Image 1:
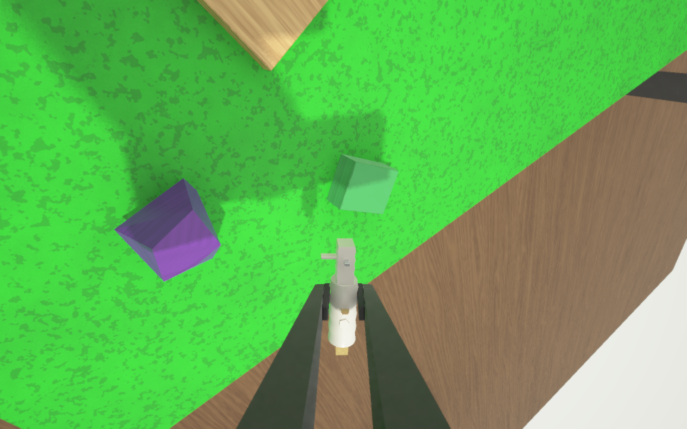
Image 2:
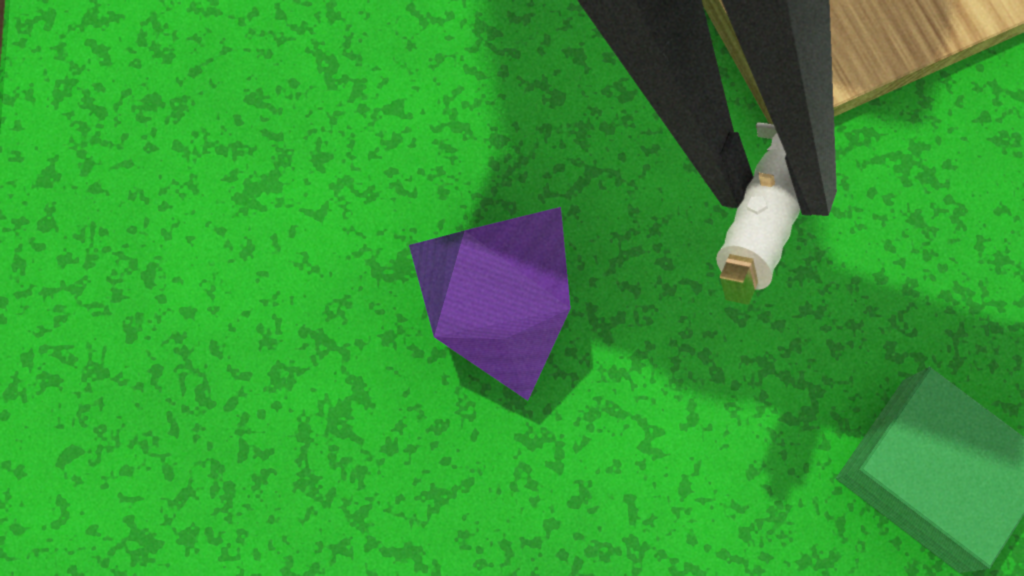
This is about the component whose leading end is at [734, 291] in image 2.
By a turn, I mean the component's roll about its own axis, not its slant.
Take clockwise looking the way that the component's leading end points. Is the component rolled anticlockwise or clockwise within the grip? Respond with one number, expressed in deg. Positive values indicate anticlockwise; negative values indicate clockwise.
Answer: 5
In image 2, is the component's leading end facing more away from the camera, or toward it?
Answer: Toward
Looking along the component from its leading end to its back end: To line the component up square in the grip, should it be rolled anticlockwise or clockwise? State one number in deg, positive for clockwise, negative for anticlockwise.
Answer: -5
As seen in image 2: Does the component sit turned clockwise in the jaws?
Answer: Yes
